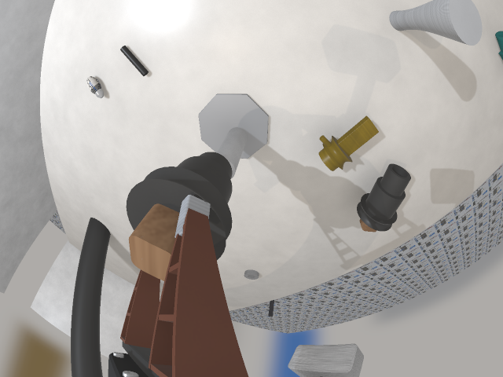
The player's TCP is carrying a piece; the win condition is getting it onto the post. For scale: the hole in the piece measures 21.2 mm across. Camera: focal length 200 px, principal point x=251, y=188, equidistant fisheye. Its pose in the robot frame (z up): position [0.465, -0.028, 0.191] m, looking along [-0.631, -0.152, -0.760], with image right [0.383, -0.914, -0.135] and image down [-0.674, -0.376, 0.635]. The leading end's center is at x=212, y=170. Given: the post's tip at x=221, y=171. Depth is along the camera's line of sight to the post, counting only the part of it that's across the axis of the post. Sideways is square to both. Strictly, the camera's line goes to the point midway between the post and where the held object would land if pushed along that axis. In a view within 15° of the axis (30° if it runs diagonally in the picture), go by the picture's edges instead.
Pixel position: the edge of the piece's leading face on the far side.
x=205, y=185
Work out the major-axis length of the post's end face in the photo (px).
22 px
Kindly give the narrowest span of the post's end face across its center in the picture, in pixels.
17 px
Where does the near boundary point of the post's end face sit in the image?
x=225, y=163
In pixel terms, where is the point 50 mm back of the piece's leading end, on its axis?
x=185, y=209
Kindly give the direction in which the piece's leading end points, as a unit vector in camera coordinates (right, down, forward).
[0.13, -0.49, 0.86]
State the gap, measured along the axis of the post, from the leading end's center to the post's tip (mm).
6.5 mm
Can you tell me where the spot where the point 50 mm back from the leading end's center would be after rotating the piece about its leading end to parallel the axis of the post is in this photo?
x=188, y=221
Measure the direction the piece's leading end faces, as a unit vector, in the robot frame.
[-0.16, -0.07, -0.98]
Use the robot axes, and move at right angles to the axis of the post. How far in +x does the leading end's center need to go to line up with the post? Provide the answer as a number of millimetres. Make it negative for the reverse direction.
-2.6
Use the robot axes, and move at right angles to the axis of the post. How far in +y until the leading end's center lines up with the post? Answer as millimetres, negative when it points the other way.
-6.2
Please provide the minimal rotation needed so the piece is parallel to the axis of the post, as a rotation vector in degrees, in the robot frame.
[4, -9, 0]
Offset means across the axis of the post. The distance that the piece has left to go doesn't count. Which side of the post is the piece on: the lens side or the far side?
the lens side
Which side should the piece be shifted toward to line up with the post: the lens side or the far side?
the far side
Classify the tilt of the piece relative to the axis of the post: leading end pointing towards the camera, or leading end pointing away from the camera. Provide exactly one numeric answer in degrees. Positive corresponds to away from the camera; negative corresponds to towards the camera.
+9
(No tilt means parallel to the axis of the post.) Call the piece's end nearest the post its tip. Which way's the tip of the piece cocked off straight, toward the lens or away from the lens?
Away
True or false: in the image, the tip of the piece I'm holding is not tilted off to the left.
True
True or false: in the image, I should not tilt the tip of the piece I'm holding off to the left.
False
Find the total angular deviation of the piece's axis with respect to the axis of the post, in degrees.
10 degrees
